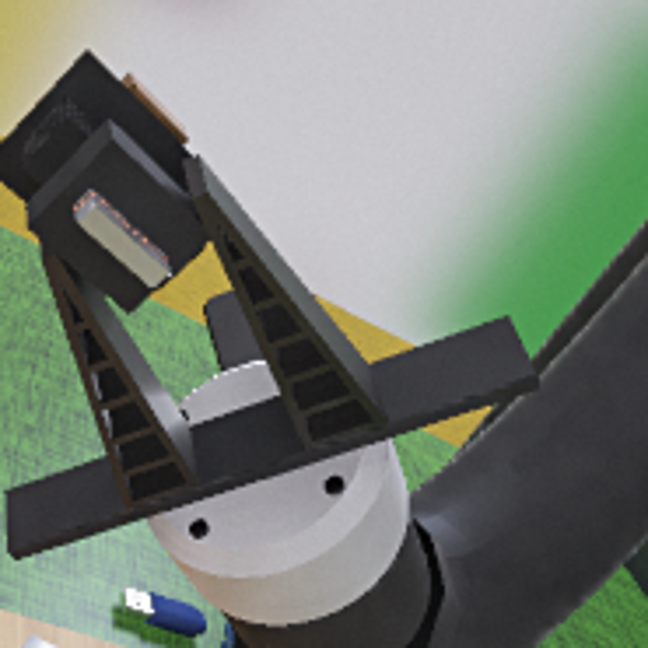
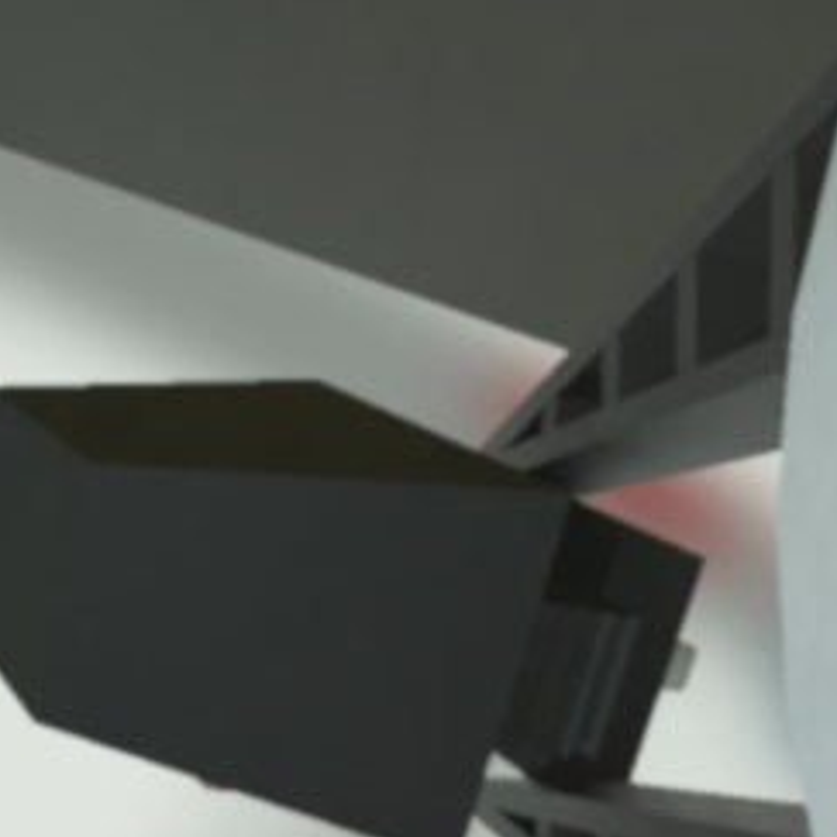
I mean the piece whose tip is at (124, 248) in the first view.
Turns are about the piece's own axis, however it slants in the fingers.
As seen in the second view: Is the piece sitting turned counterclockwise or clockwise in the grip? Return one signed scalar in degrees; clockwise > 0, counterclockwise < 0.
+20.7
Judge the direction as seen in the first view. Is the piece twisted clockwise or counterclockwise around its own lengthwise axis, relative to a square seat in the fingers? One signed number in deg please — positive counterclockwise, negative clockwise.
+20.7
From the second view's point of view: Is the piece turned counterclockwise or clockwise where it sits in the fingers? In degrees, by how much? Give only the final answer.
20.7° clockwise
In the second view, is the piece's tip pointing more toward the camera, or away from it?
away
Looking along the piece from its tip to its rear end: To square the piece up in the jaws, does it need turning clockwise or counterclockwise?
clockwise
